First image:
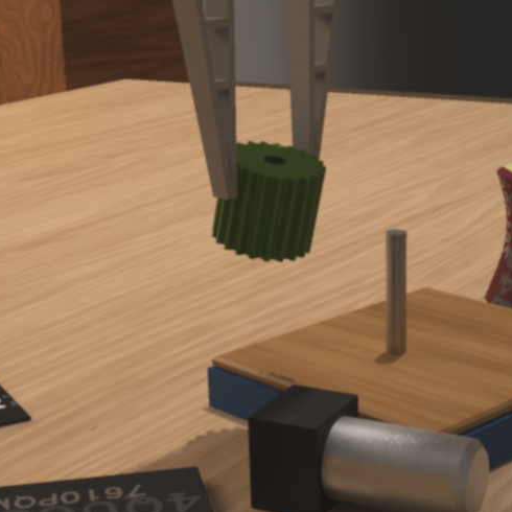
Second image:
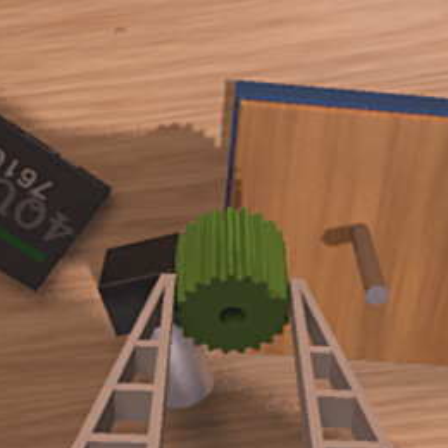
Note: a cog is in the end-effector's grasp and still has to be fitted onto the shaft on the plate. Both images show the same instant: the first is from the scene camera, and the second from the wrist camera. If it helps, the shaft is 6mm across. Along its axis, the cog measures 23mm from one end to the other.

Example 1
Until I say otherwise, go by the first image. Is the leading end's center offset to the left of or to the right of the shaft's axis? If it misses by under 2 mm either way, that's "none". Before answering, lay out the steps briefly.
Leading end at (261, 240), shaft at (396, 231)
Gap along the axis ≈ 3.5 mm
Pushed straight on, it lands at (261, 252)
Its miss has a component of 134.6 px to the left
Scale that way ≈ 3.58 px/mm
Offset = 134.6 / 3.58 = 37.6 mm
Final answer: left

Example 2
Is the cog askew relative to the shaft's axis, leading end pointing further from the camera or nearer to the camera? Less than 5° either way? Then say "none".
further

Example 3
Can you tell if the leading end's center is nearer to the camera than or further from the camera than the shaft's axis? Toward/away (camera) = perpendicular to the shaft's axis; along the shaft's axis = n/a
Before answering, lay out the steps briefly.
The first image: leading end at (261, 240), shaft at (396, 231)
The second image: leading end at (230, 248), shaft at (376, 295)
Let g be the gap along the axis, d the offset away from the first image's camera, and s the offset to the right in the first image
s ≈ -37.6 mm
In the first image it looks -2.0 mm out along the axis: 0.97 g + 0.25 d + 0.01 s = -2.0
In the second image it looks -32.0 mm across the axis (right is positive): 0.93 d + 0.37 s = -32.0
Solving: g = 3.3 mm, d = -19.4 mm
Final answer: nearer

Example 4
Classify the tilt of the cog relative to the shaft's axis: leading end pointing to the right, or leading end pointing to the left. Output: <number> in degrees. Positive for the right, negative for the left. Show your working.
Leading end at (261, 240)
20 mm back along its center line: (273, 172)
If it were straight, that would be at (259, 168)
The difference has a component of 14.6 px to the right
At about 3.73 px/mm, that's 14.6 / 3.73 = 3.9 mm
Its back end leans asin(3.9 / 20) = 11° that way, so its leading end points to the left
Final answer: -11

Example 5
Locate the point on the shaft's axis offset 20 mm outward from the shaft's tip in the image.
(396, 163)

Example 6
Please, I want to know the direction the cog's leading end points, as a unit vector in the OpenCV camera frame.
[-0.15, 0.89, 0.44]

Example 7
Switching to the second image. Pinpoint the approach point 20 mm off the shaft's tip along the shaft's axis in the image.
(388, 337)

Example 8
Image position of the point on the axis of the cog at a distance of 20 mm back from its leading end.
(232, 305)

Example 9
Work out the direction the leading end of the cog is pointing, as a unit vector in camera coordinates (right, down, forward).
[-0.02, -0.73, 0.68]

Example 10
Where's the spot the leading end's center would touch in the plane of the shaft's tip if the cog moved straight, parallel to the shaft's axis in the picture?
(230, 241)

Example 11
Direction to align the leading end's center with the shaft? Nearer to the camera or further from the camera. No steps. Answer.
further

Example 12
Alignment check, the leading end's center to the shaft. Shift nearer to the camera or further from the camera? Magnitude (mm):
further, 23.1 mm
